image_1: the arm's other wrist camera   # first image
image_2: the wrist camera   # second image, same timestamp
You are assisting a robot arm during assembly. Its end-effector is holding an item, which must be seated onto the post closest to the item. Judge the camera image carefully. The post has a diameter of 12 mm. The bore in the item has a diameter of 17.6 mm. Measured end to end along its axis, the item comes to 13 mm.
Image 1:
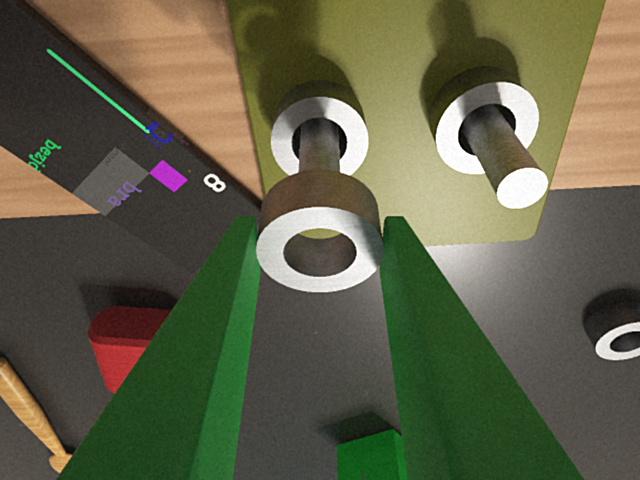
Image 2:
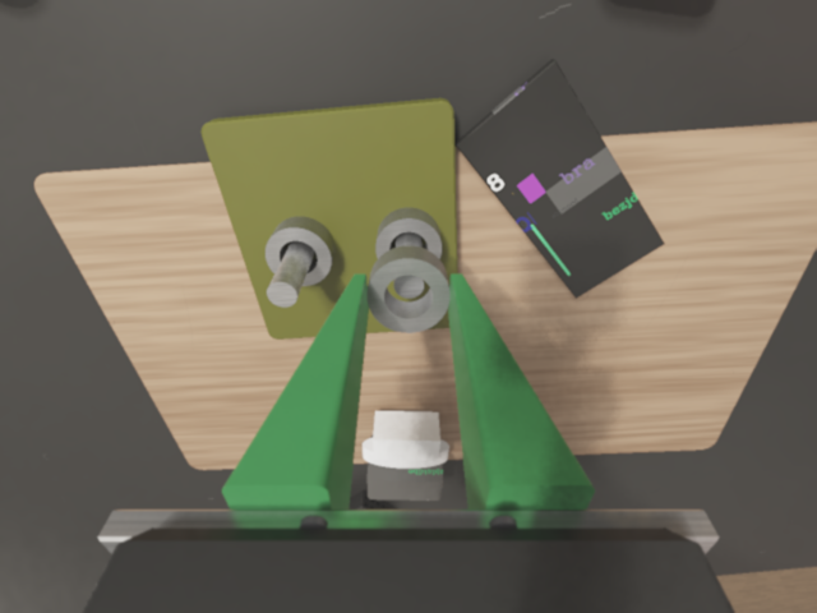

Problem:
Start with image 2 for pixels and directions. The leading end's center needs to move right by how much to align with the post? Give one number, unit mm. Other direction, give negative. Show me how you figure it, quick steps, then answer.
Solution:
Leading end at (408,282), post at (408,285)
Gap along the axis ≈ 1.7 mm
Pushed straight on, it lands at (408,279)
Its miss has a component of 0.2 px left
Scale that way ≈ 2.53 px/mm
Offset = 0.2 / 2.53 = 0.1 mm
Answer: 0.1
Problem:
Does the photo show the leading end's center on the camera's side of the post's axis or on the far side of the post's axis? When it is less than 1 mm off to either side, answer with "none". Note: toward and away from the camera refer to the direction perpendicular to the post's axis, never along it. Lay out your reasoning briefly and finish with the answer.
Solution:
Image 2: leading end at (408,282), post at (408,285)
Image 1: leading end at (319,215), post at (319,202)
Let g be the gap along the axis, d the offset away from image 2's camera, and s the offset to the right in image 2
s ≈ -0.1 mm
In image 2 it looks -1.4 mm out along the axis: 0.52 g + 0.85 d = -1.4
In image 1 it looks 3.2 mm out along the axis: 0.58 g - 0.81 d = 3.2
Solving: g = 1.7 mm, d = -2.7 mm
Answer: camera's side
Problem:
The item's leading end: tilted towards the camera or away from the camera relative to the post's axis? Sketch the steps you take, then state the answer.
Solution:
If it were straight, the item would be seen about 31° from end-on
It's seen about 25° from end-on
Its back end leans 31 - 25 = 6° towards the camera, so its leading end points away from the camera
Answer: away
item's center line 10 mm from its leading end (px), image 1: (319,243)
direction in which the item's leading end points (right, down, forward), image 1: [-0.01, -0.73, 0.69]
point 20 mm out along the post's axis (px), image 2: (408,314)
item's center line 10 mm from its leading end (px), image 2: (408,293)
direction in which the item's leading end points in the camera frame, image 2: [0.01, -0.47, 0.88]
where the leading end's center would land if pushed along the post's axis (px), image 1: (319,211)
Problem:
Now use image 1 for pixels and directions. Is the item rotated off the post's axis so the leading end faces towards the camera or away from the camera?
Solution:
towards
